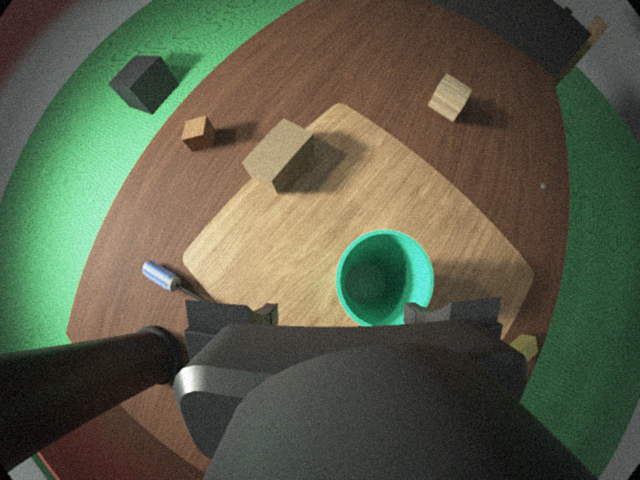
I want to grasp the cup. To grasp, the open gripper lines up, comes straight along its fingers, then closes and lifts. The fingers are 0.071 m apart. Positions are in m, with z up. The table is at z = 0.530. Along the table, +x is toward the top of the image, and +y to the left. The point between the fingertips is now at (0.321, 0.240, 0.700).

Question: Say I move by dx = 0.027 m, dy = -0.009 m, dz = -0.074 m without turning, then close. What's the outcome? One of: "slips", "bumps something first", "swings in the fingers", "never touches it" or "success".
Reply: success
